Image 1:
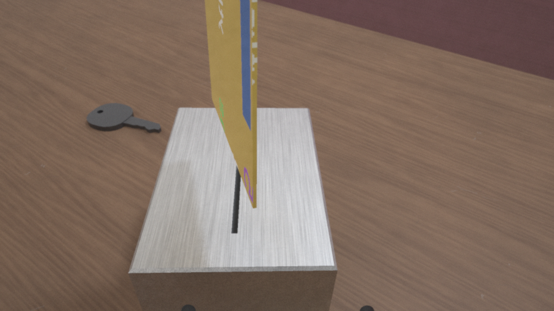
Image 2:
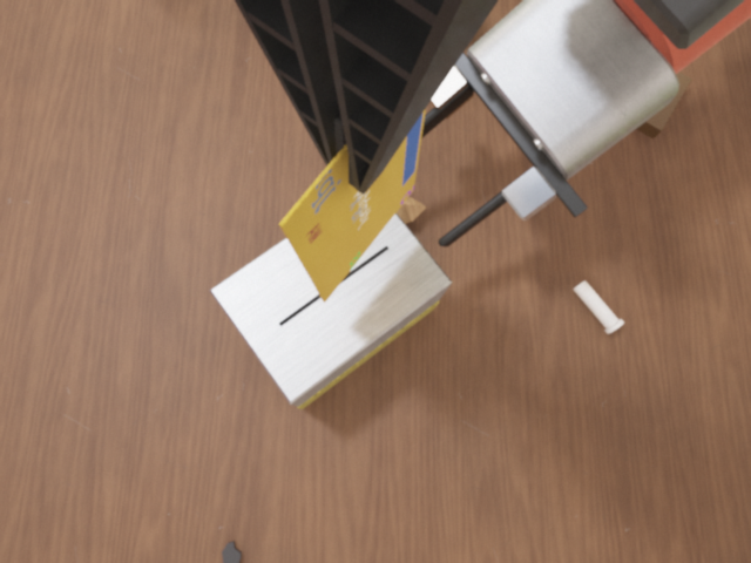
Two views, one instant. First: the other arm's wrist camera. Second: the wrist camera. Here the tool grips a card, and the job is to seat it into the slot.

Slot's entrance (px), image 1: [238, 171]
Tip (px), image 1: [230, 143]
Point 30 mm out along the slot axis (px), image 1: [234, 97]
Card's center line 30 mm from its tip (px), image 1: [225, 37]
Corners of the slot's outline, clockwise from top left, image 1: [239, 126], [243, 127], [237, 232], [231, 232]
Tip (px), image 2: [369, 244]
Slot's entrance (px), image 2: [335, 285]
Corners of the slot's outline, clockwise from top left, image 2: [279, 322], [385, 246], [388, 249], [281, 326]
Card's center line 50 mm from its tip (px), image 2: [365, 193]
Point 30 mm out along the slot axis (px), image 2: [332, 264]
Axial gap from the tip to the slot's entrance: 25 mm
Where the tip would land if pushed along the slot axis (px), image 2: [367, 263]
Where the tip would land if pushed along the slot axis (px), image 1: [234, 205]
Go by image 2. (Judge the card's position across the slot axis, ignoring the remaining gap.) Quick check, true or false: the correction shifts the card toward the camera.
True
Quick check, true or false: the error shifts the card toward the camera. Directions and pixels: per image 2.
False
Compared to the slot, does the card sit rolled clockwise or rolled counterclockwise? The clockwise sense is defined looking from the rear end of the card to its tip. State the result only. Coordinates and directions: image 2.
Counterclockwise
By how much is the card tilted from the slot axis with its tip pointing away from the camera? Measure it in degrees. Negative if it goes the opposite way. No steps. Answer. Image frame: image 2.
1.7
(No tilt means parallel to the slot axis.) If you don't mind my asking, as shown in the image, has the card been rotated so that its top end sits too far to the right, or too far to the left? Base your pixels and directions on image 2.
Its top end sits 3.3° too far to the left.
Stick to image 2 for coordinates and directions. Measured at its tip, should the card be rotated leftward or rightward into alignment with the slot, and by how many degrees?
Leftward, 3.3°
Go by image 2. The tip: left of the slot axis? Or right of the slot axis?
Right
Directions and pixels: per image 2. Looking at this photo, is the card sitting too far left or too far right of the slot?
It's sitting too far right.
